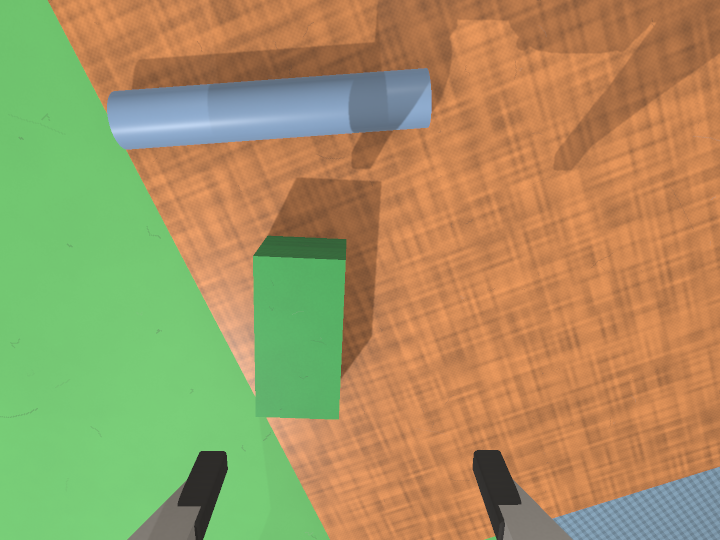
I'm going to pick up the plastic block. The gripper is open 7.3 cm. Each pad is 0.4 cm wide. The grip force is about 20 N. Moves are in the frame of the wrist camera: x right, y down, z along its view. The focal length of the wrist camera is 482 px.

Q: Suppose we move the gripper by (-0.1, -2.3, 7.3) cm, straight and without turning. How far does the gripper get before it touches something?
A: About 6.7 cm

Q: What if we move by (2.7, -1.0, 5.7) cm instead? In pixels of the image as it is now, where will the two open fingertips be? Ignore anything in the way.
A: (329, 381) and (504, 381)

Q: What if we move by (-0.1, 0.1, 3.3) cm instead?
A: (250, 426) and (449, 426)

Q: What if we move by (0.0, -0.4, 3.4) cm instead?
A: (253, 413) and (450, 413)

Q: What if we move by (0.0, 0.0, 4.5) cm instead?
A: (259, 415) and (446, 414)

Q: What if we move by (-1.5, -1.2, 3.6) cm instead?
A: (214, 390) and (410, 390)

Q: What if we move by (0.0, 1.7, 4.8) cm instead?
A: (260, 455) and (444, 455)

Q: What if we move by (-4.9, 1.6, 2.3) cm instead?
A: (103, 480) and (315, 480)

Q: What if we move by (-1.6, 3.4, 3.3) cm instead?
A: (209, 517) and (409, 516)
